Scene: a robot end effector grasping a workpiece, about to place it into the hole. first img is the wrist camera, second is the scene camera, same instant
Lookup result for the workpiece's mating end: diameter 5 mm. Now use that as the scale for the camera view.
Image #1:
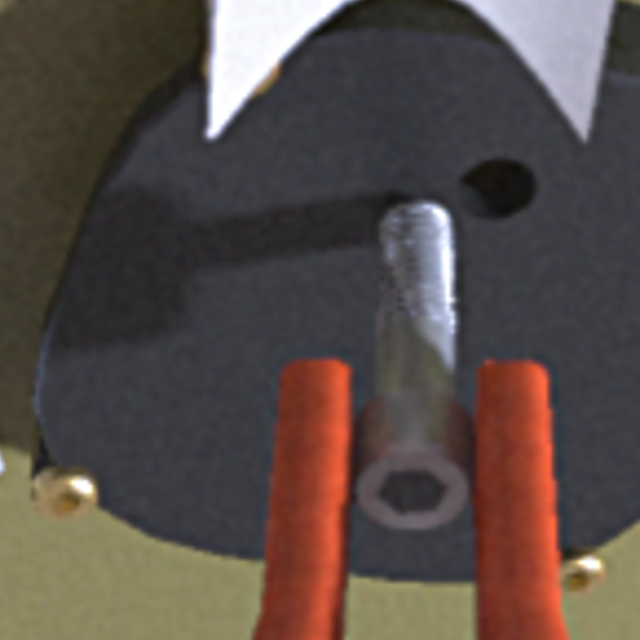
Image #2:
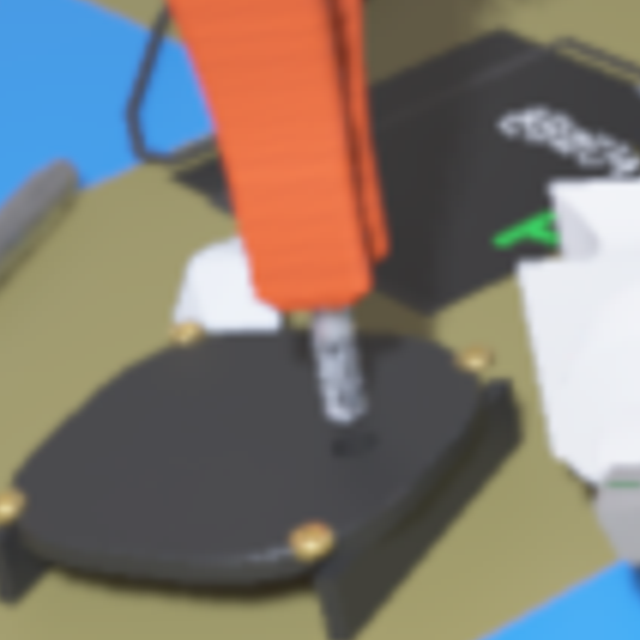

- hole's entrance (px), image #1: (496, 189)
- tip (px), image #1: (415, 227)
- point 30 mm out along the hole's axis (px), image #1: (566, 554)
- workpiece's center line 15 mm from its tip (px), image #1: (413, 396)
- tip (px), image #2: (347, 410)
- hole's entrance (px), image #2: (354, 444)
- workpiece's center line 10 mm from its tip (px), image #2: (334, 336)
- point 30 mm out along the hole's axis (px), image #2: (307, 228)
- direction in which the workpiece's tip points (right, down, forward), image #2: [0.10, 0.94, 0.34]
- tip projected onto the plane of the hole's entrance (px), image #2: (349, 421)
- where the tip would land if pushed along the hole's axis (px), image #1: (413, 211)
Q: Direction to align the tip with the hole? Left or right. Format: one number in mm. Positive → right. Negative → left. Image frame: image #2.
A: 0.0
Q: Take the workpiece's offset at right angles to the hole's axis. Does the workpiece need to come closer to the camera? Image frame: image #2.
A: Yes.
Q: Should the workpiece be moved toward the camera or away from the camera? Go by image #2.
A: toward the camera
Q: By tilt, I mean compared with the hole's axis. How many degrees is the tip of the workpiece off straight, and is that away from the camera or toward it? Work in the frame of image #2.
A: 6°, toward the camera
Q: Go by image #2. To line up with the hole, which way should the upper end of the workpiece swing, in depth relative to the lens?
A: Toward the lens
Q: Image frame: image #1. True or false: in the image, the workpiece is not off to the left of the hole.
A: False
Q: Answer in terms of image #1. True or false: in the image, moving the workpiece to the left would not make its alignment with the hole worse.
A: False
